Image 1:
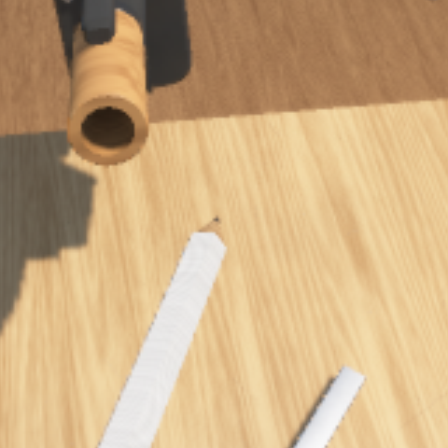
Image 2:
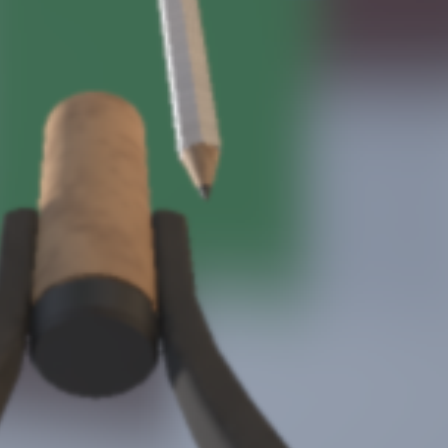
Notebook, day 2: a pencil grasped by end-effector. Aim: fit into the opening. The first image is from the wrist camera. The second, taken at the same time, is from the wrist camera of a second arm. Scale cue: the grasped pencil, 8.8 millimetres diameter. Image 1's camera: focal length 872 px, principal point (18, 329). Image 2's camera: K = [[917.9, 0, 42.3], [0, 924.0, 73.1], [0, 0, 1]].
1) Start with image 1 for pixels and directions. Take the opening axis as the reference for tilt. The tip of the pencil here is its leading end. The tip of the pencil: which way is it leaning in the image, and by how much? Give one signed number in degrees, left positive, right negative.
-18°
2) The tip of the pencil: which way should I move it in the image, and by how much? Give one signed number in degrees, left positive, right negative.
18°
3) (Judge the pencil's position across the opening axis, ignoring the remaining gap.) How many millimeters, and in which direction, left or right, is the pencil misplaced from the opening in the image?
22 mm, right
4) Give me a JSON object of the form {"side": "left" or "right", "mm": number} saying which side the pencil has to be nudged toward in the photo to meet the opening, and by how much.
{"side": "left", "mm": 22}
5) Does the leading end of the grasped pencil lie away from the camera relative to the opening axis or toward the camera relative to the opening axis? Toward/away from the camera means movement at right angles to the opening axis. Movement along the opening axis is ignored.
Away
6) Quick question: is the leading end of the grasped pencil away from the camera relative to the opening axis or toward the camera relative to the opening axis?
Away
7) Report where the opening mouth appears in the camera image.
(107, 131)
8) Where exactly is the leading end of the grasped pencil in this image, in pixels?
(217, 219)
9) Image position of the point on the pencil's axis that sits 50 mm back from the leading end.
(153, 373)
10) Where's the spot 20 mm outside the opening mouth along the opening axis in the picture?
(107, 182)
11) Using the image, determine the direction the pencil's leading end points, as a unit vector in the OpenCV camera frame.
[0.38, -0.64, 0.67]
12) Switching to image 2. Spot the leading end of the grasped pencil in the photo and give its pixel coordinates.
(206, 199)
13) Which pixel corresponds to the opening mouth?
(94, 131)
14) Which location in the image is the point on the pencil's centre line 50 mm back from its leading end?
(179, 12)
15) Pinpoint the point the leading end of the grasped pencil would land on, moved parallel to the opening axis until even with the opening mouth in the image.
(210, 222)
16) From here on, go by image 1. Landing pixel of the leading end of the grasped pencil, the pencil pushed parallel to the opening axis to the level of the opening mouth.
(214, 201)
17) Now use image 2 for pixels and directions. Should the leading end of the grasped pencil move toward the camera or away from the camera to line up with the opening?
Toward
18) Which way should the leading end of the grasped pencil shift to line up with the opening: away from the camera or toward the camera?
Toward
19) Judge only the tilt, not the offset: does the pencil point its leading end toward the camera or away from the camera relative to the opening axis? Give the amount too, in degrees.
Away, 18°
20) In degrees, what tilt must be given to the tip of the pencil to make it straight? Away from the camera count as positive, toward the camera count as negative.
-18°
